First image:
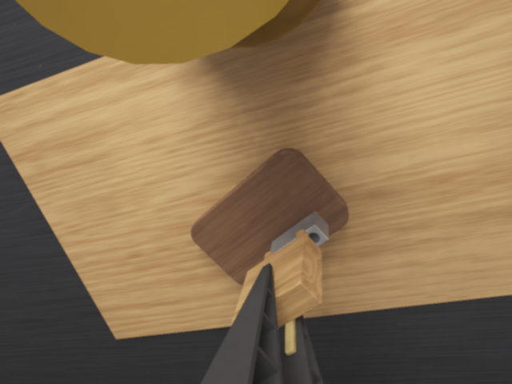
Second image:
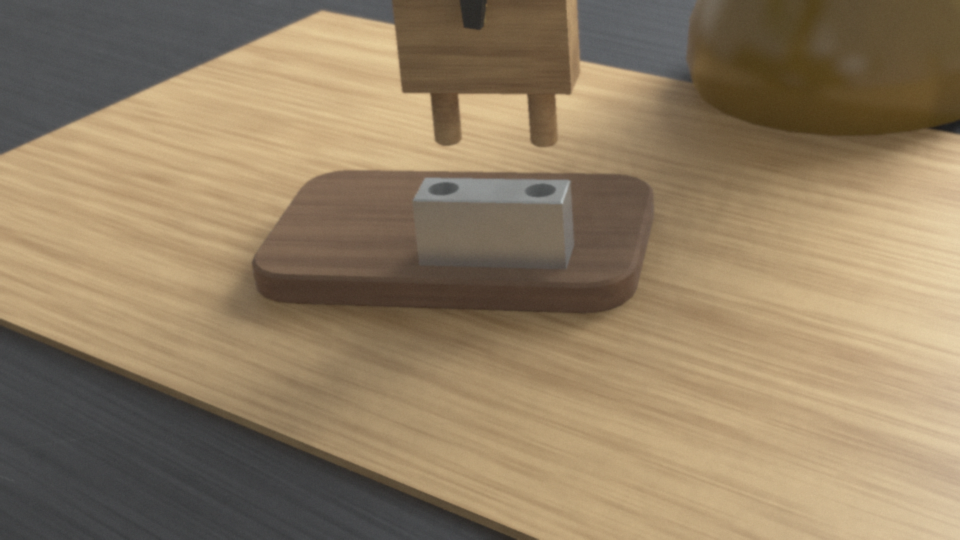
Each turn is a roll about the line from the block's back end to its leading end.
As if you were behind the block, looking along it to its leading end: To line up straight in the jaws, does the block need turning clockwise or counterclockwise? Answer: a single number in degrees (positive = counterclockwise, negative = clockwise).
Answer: -6

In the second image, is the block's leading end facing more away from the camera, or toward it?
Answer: Away

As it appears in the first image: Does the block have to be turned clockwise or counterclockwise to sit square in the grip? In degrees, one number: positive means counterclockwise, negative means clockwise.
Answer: -6

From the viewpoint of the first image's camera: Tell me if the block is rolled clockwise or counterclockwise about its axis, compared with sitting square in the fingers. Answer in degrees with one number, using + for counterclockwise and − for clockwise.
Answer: +6
